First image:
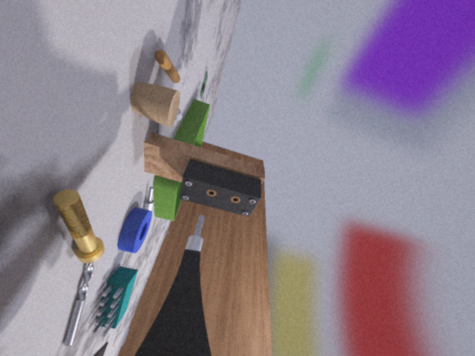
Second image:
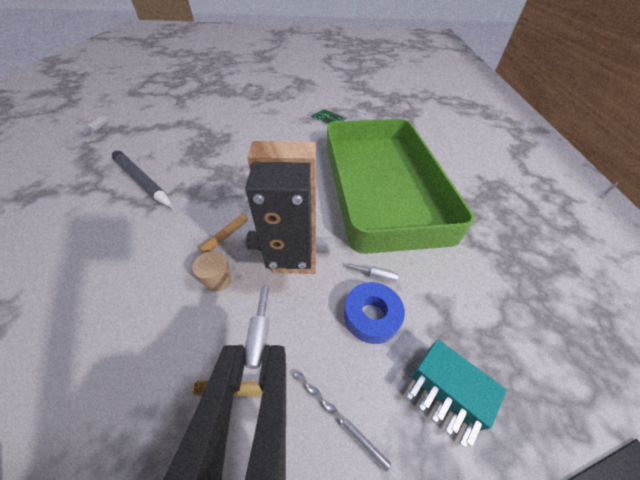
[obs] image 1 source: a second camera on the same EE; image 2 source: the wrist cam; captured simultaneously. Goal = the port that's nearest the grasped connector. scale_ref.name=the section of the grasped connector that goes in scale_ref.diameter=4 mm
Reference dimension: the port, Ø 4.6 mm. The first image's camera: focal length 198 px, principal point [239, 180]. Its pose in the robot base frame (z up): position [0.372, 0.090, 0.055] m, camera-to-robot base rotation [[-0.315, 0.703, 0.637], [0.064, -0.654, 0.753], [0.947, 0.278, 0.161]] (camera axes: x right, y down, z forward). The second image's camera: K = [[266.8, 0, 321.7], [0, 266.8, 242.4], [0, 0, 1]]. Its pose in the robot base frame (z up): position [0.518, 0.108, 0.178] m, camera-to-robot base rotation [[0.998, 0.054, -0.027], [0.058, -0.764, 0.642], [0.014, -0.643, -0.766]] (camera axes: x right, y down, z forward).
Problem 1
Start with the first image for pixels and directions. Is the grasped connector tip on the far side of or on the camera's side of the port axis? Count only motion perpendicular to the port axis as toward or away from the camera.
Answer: Camera's side
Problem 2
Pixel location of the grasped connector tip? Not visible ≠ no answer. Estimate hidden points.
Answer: [201, 215]
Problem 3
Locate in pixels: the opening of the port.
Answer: [211, 193]
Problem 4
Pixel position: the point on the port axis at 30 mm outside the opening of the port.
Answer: [203, 224]
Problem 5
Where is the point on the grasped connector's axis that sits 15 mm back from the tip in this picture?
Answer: [196, 234]
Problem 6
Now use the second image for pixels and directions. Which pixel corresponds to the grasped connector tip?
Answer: [265, 286]
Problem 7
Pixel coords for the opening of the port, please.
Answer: [277, 244]
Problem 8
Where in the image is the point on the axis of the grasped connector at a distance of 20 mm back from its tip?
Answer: [259, 324]
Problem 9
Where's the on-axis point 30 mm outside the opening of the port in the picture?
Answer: [270, 291]
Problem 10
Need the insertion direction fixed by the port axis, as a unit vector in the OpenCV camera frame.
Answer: [0.00, -0.77, 0.64]
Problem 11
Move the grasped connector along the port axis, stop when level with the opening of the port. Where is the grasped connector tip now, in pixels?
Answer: [271, 247]
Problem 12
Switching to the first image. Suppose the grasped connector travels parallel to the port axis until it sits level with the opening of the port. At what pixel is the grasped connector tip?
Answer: [208, 189]
